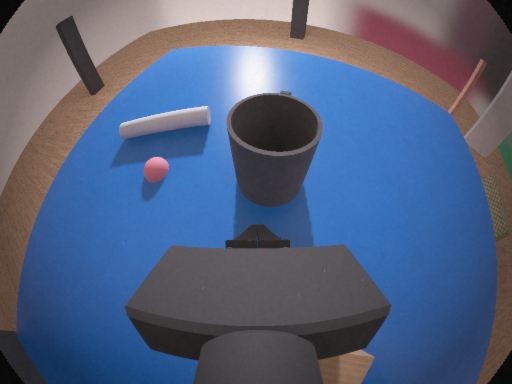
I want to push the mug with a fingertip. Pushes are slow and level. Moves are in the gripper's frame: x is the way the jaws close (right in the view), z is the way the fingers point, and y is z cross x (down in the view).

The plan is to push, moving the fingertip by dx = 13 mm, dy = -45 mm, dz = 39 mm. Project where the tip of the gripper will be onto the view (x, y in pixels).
(269, 173)

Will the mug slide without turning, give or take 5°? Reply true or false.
true
